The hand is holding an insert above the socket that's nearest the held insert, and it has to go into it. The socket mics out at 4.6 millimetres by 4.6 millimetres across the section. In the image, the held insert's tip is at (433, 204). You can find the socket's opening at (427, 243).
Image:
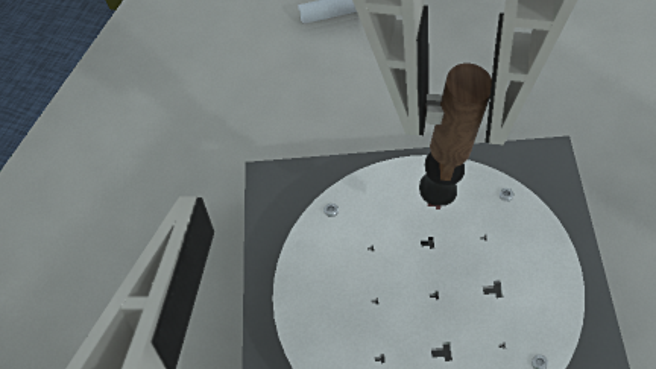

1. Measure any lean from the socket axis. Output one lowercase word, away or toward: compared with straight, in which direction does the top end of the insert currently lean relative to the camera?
toward

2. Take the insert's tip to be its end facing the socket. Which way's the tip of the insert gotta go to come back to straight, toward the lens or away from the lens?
Toward

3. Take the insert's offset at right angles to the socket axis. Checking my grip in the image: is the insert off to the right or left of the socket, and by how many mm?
Right, 1.5 mm

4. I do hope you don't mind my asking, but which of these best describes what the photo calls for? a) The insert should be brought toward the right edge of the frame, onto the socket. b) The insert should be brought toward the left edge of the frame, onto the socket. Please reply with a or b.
b

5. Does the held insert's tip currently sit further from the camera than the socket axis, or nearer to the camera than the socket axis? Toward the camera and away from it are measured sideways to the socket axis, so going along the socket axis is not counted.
Further

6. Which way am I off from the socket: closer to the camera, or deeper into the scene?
Deeper into the scene.

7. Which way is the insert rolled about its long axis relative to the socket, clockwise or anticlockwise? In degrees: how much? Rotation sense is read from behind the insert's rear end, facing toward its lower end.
Hard to tell from this view: probably between 32° clockwise and 3° anticlockwise. I'd look again from closer, or from another side.

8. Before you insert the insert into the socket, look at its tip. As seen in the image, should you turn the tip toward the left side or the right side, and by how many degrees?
The right side, 6 degrees

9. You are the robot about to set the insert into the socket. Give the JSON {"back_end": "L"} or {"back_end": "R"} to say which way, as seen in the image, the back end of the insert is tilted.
{"back_end": "R"}

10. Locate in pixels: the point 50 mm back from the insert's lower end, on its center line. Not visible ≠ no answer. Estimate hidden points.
(459, 116)

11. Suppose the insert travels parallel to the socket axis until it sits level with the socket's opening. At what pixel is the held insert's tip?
(431, 237)
